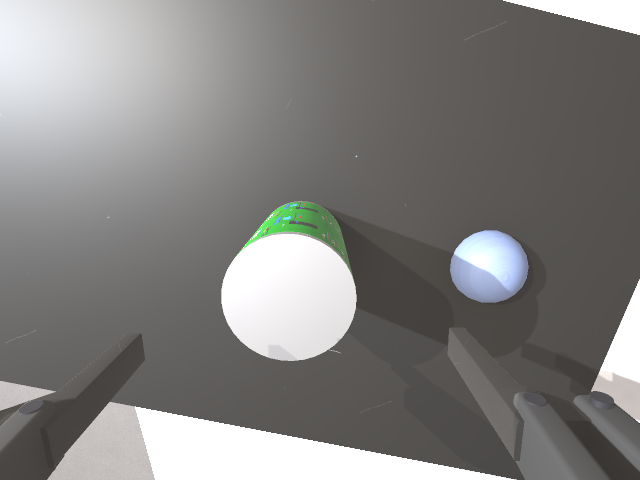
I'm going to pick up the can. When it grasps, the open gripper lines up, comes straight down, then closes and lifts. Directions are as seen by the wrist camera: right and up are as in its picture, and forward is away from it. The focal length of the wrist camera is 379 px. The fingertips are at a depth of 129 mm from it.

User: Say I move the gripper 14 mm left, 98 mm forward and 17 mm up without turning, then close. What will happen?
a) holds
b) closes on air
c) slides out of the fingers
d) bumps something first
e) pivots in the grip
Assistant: a

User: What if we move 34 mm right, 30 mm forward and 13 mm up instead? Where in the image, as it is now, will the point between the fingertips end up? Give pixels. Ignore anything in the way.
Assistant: [381, 294]

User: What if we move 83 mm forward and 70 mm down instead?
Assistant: [305, 428]

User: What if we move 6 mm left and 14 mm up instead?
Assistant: [276, 302]

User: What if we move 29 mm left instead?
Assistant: [211, 344]

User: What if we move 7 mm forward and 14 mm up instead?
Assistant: [296, 299]

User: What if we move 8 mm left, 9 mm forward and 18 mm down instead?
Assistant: [273, 385]

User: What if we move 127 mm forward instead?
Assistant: [307, 292]
